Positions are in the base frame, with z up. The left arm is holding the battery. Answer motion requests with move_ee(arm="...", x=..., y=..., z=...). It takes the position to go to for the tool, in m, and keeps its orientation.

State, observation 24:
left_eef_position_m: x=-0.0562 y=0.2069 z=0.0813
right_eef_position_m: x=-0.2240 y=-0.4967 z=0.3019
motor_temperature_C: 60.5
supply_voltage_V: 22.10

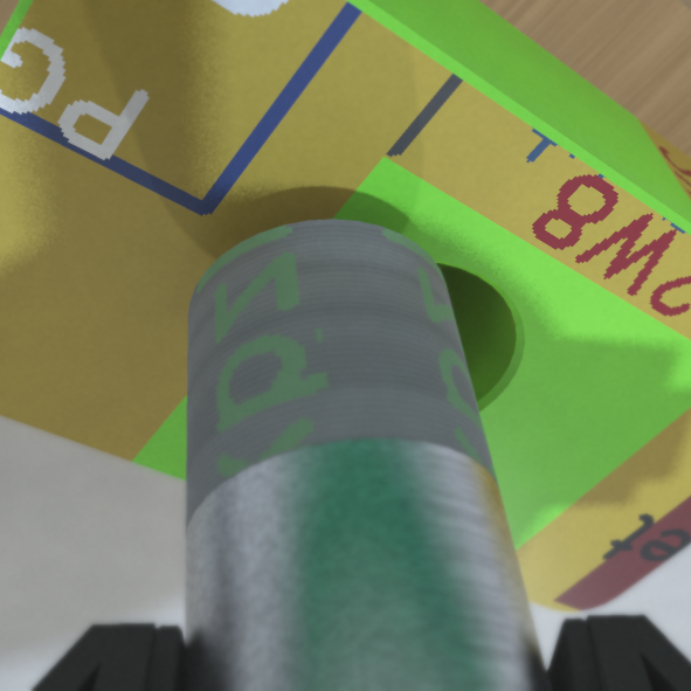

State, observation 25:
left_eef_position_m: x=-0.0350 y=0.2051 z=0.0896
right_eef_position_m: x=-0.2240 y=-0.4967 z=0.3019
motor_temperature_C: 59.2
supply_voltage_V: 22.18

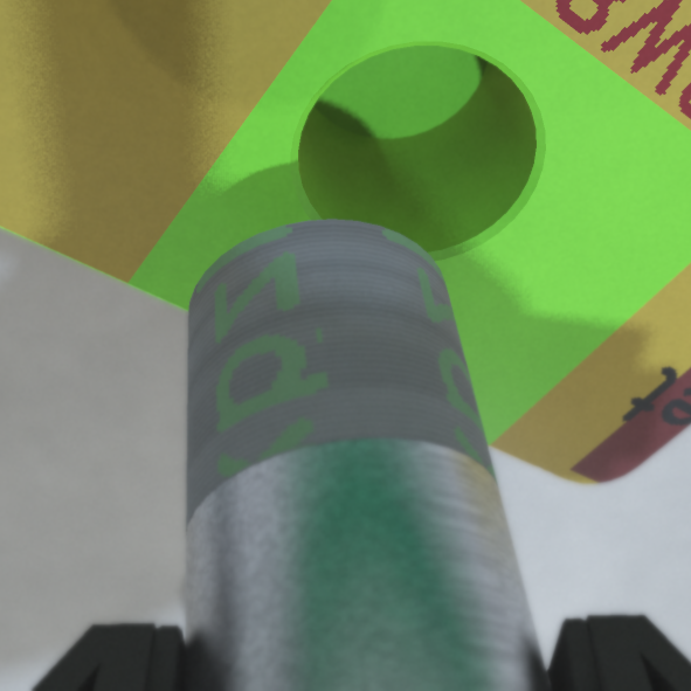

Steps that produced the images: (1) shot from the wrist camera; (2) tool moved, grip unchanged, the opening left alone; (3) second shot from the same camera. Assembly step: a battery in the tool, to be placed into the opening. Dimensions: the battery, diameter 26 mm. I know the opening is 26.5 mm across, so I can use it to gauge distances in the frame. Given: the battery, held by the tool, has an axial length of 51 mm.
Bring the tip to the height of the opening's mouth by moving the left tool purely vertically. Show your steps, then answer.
Now at x=-0.0350 y=0.2051 z=0.0896
Move by x=0.0000 y=0.0000 z=-0.0148
x: -0.0350 + 0.0000 = -0.0350
y: 0.2051 + 0.0000 = 0.2051
z: 0.0896 - 0.0148 = 0.0748
Answer: move_ee(arm="left", x=-0.0350, y=0.2051, z=0.0748)
